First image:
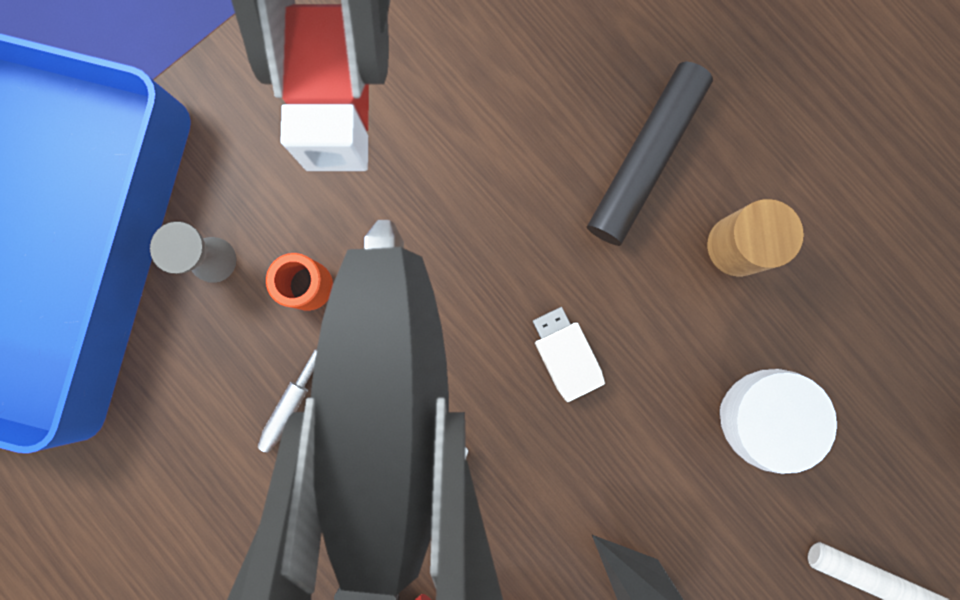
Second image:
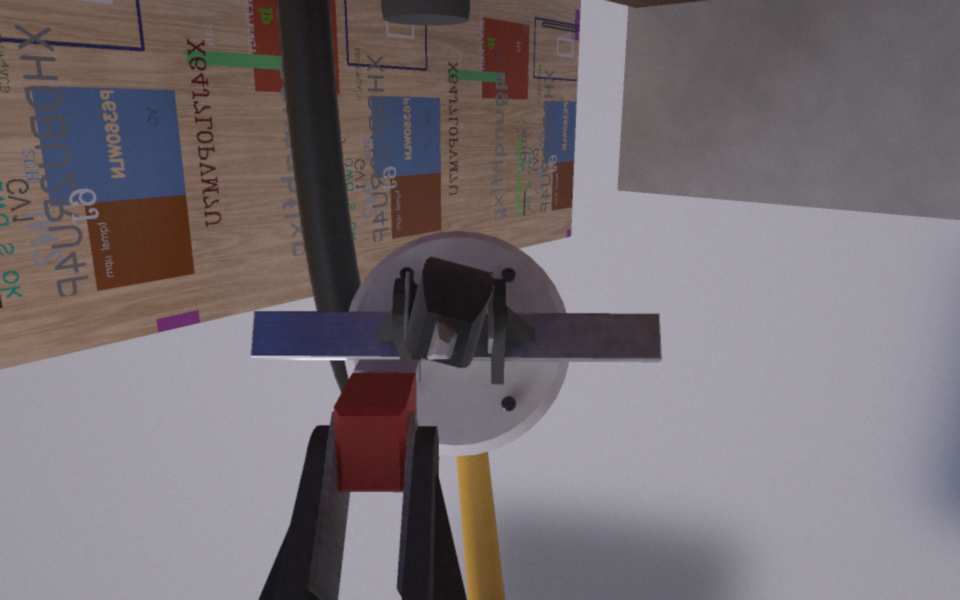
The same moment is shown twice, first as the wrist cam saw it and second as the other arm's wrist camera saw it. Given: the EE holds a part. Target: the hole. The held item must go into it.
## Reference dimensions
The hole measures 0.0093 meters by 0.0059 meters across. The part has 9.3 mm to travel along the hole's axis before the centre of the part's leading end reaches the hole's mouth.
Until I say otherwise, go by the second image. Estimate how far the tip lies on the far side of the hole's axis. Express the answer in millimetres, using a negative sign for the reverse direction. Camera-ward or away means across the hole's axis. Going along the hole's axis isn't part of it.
-8.7
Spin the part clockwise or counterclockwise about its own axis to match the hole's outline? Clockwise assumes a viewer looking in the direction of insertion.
Clockwise
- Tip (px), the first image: [386, 221]
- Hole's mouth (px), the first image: [327, 159]
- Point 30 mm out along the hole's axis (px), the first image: [322, 337]
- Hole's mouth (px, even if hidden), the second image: [390, 395]
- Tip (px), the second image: [442, 348]
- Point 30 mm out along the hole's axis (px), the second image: [407, 346]
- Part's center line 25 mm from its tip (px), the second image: [448, 315]
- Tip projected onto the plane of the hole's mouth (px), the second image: [439, 363]
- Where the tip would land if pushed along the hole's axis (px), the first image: [387, 170]
